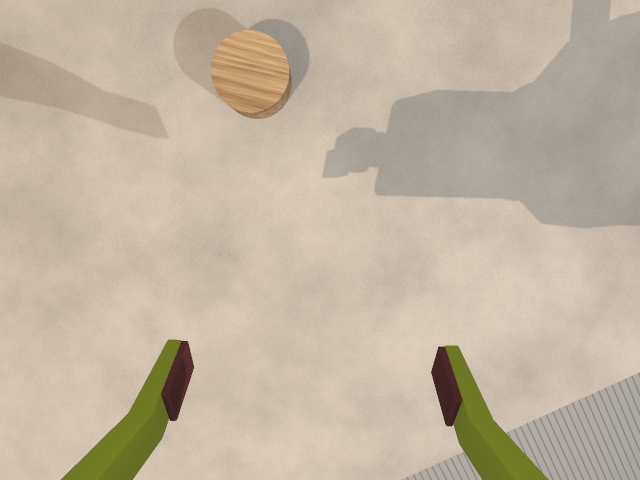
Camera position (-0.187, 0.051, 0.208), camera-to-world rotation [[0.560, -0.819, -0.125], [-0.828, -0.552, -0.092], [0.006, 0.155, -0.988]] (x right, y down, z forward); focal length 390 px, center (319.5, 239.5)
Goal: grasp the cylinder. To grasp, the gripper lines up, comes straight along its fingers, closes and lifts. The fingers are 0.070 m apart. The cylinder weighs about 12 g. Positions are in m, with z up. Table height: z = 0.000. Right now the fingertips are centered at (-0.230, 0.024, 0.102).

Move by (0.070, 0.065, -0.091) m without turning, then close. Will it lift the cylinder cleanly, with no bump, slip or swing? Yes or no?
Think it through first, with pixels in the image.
Open fingertips: (210, 84) and (356, 88)
Their height above the table: 0.011 m
Way in: clear.
The fingers overlap it by 0.013 m from their tips.
Width at the pads: 0.035 m
Once gripped, the pads press on it head-on.
Weight: about 12 g
Center of mass: (253, 77)
The pads can hold that.
Answer: Yes

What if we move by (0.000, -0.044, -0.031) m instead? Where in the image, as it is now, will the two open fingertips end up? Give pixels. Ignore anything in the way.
(319, 378) and (504, 382)

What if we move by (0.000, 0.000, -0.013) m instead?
(204, 336) and (422, 340)

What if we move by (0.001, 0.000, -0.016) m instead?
(209, 328) and (422, 333)
